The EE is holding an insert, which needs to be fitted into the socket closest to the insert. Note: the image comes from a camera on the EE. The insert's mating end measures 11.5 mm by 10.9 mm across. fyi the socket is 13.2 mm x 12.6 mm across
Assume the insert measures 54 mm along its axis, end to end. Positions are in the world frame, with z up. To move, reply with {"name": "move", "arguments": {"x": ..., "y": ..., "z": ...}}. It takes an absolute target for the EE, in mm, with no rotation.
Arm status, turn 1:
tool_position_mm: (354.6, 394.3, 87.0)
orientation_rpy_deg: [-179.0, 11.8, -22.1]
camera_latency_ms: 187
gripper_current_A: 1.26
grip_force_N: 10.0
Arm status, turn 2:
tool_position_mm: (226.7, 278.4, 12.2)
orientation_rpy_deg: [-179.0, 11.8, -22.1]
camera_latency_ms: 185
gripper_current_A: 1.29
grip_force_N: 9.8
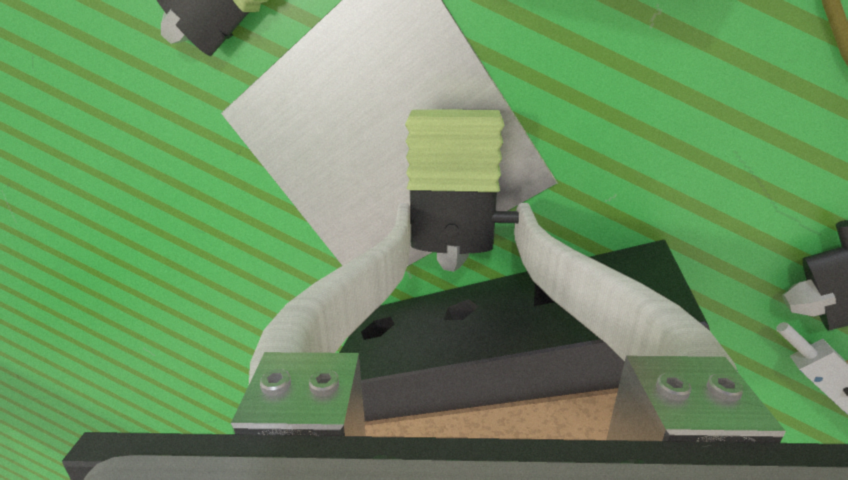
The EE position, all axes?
(226.7, 278.4, 12.2)
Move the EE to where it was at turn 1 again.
{"name": "move", "arguments": {"x": 354.6, "y": 394.3, "z": 87.0}}
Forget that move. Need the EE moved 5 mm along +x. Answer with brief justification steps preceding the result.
Now at (226.7, 278.4, 12.2)
Move by (5.0, 0.0, 0.0)
x: 226.7 + 5.0 = 231.7
y: 278.4 + 0.0 = 278.4
z: 12.2 + 0.0 = 12.2
Answer: {"name": "move", "arguments": {"x": 231.7, "y": 278.4, "z": 12.2}}
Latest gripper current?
1.29 A
